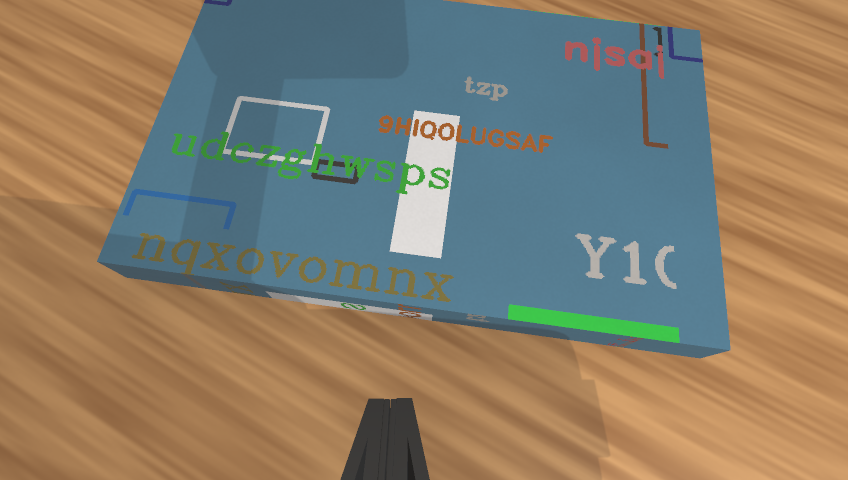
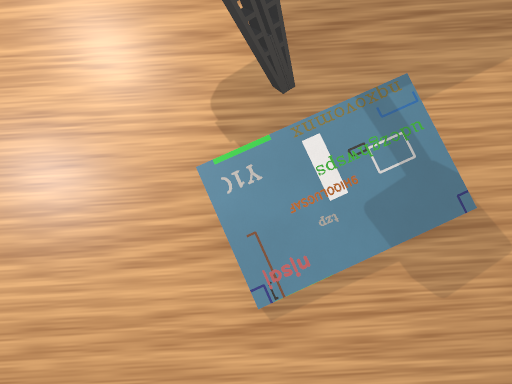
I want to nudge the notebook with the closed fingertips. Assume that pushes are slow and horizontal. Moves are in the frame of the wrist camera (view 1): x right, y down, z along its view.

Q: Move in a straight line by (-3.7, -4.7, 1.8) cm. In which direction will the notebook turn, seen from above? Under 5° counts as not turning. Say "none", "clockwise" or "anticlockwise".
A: clockwise
